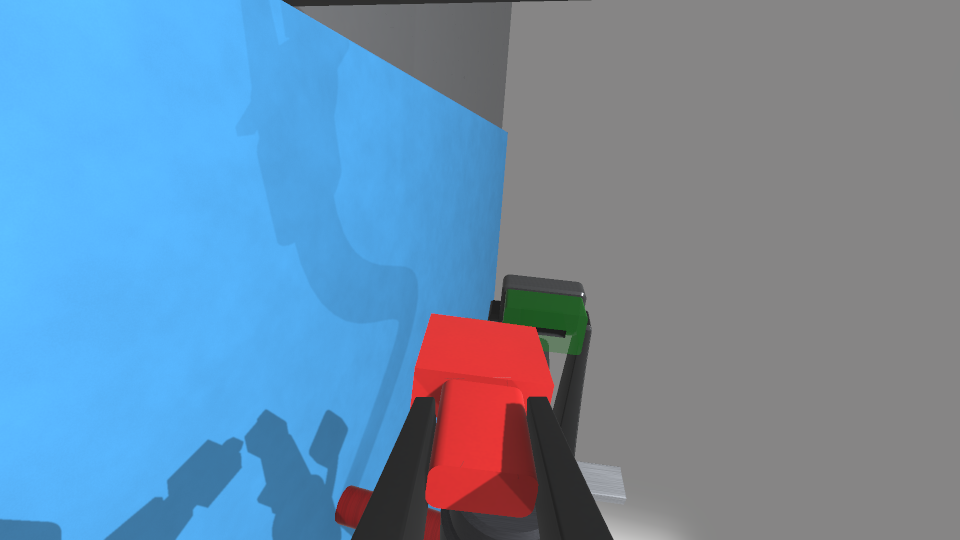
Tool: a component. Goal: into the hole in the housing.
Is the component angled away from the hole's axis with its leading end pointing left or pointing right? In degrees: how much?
5.3° left

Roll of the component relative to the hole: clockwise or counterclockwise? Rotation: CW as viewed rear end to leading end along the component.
Clockwise

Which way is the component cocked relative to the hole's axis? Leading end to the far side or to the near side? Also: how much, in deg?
7.4° to the far side

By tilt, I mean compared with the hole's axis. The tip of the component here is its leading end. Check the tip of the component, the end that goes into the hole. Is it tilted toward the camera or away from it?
Away from it

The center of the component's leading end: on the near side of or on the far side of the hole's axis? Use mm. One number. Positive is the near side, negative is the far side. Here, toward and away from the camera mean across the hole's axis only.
+2.7

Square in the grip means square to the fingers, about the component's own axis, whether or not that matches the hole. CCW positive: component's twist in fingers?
-8.5°

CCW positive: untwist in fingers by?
+8.5°
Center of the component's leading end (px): (480, 321)
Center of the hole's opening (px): (543, 331)
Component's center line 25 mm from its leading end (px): (480, 358)
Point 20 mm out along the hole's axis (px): (546, 368)
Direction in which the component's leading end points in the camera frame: [0.00, -0.27, 0.96]
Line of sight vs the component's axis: 22.8°
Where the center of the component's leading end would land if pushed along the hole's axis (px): (480, 321)
